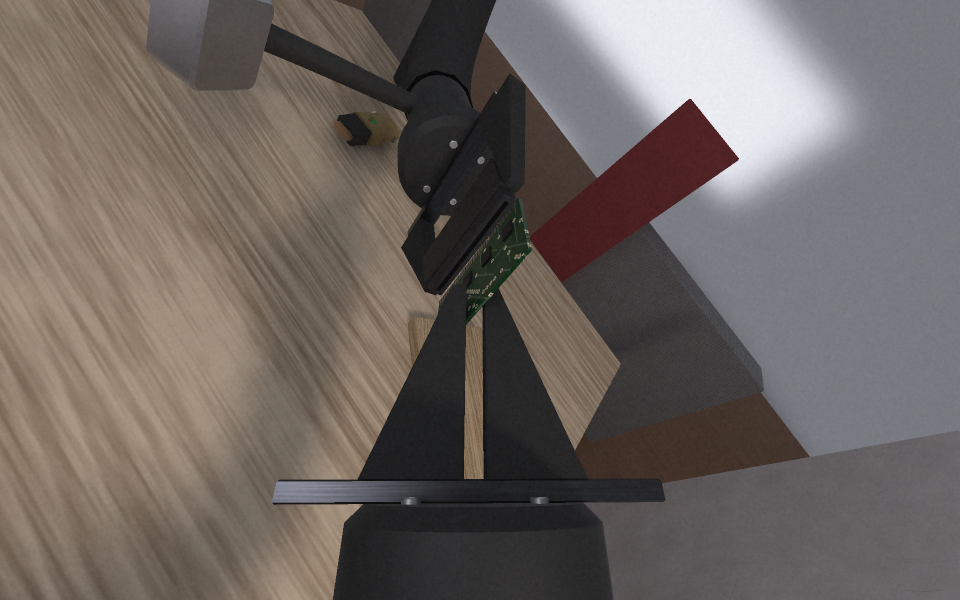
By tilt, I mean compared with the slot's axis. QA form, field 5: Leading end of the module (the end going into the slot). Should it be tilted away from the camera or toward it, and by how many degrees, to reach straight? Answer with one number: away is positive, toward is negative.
-8°

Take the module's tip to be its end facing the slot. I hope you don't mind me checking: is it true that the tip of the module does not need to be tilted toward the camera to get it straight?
No

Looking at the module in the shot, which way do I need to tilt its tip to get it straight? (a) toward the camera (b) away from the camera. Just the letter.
a

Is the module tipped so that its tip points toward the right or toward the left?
Its tip points toward the right.

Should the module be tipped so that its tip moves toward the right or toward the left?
Its tip should move toward the left.

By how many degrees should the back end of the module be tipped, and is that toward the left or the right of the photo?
8°, toward the right.

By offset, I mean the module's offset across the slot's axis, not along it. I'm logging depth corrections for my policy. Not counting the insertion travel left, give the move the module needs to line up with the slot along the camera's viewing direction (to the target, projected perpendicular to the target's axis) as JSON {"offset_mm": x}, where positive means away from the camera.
{"offset_mm": 15.6}

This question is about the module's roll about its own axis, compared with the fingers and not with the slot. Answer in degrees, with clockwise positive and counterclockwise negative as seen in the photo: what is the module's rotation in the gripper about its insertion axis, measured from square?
+29°

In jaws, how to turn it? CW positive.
-29°

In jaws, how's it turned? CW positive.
+29°
